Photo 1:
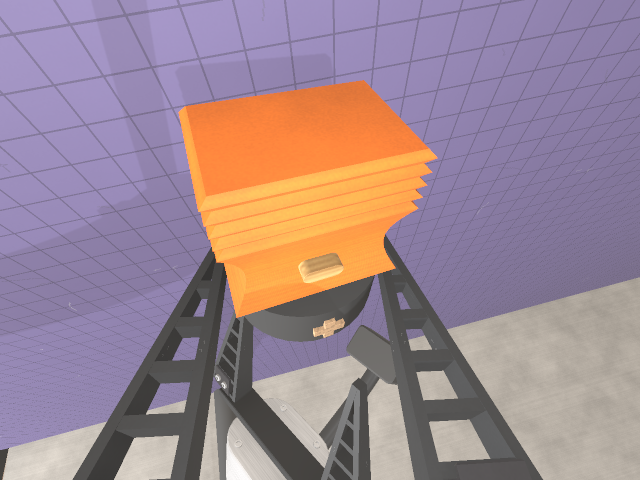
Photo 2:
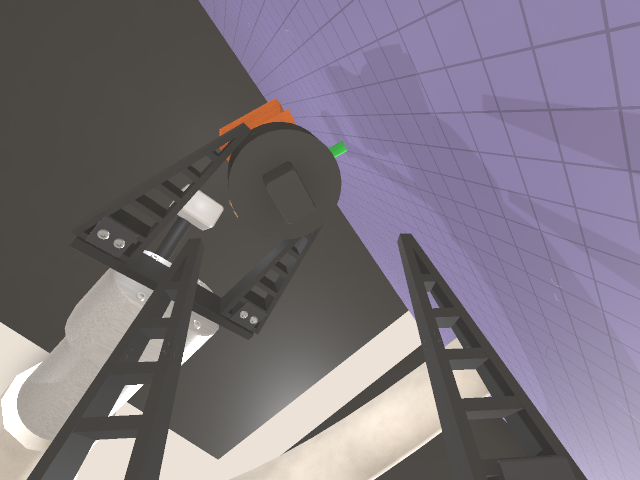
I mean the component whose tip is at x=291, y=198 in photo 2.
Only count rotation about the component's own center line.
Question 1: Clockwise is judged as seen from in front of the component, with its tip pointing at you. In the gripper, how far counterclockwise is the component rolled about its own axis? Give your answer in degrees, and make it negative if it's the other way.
-18
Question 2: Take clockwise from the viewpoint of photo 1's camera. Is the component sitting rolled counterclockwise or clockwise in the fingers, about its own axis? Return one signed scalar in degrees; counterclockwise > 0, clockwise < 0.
18
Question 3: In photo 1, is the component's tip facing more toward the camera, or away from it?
away
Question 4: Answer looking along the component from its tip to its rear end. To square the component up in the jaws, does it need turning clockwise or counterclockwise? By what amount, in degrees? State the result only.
counterclockwise, 18 degrees
